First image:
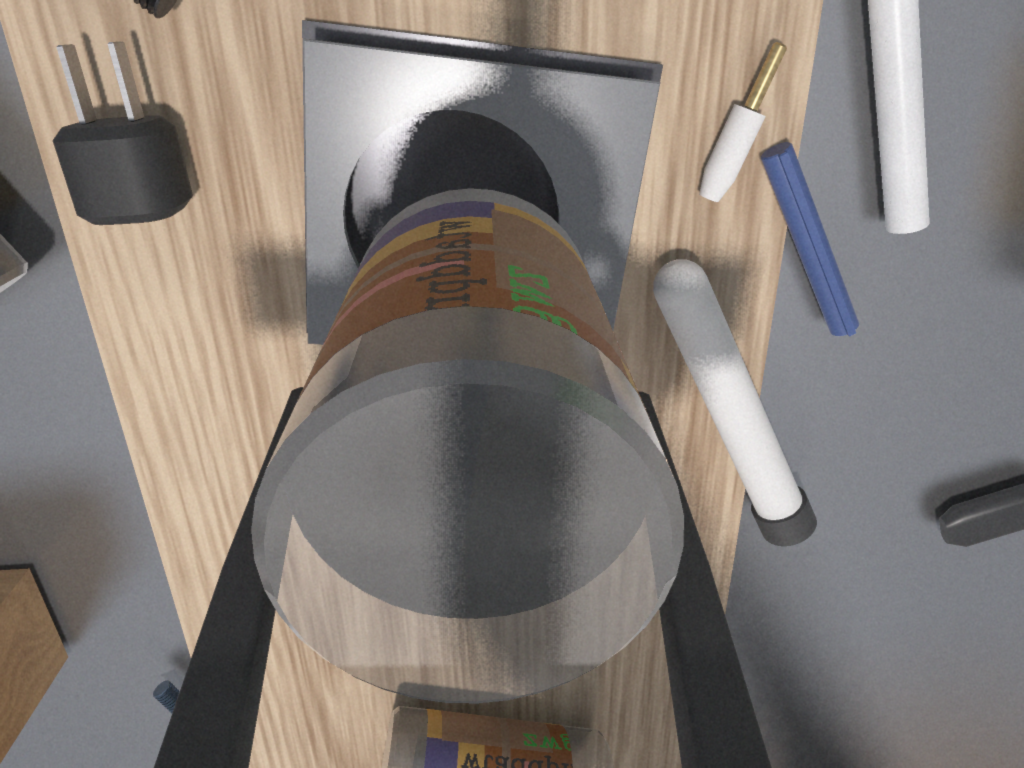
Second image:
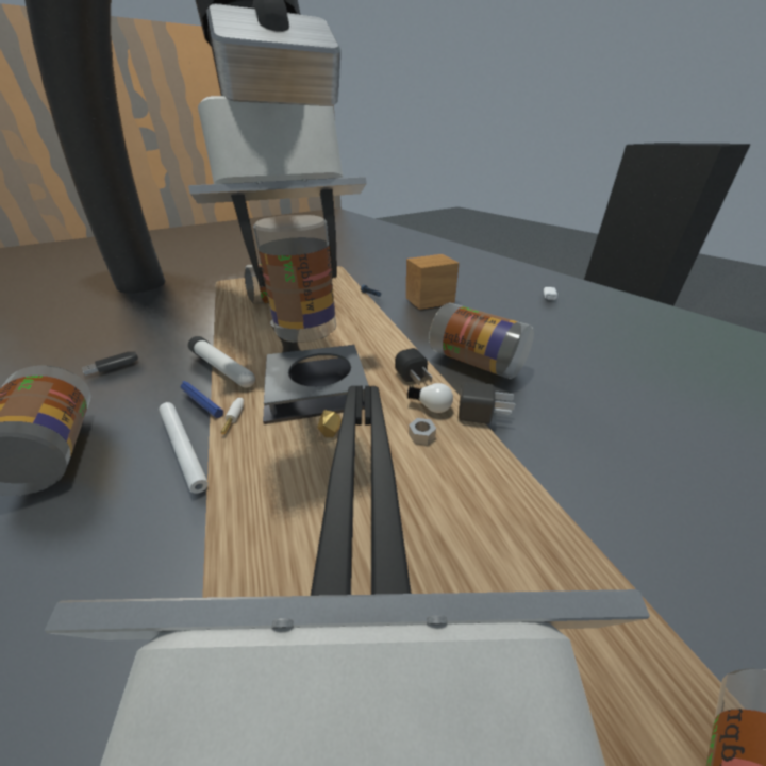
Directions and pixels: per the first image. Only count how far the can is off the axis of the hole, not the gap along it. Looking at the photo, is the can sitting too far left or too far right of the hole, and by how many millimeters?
Too far right, 7.0 mm
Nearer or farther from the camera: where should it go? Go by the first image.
nearer
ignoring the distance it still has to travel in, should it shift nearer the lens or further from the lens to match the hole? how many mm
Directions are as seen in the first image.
nearer the lens, 8.2 mm
